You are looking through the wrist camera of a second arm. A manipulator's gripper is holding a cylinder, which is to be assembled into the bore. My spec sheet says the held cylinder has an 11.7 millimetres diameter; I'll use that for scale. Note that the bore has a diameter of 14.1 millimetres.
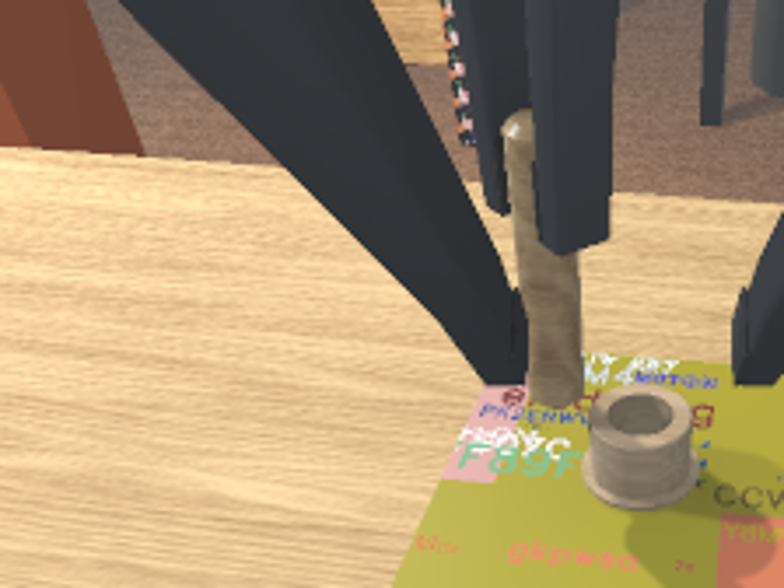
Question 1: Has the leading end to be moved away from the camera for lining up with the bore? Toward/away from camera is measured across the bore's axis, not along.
no
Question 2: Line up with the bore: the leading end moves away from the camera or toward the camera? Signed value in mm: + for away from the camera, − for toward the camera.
-5.2
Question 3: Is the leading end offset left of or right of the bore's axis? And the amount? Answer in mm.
left, 17.2 mm
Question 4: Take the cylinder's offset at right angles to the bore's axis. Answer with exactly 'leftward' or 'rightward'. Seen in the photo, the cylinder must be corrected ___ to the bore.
rightward
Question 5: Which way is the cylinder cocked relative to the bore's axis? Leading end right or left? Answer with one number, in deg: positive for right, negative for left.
-0.6
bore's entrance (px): (640, 414)
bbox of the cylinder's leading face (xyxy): [537, 382, 577, 408]
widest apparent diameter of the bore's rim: 67 px
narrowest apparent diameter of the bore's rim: 42 px
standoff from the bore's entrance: 1.8 mm
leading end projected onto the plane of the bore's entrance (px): (558, 402)
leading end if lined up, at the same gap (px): (640, 407)
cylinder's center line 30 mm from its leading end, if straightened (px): (547, 269)
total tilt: 2.4 deg
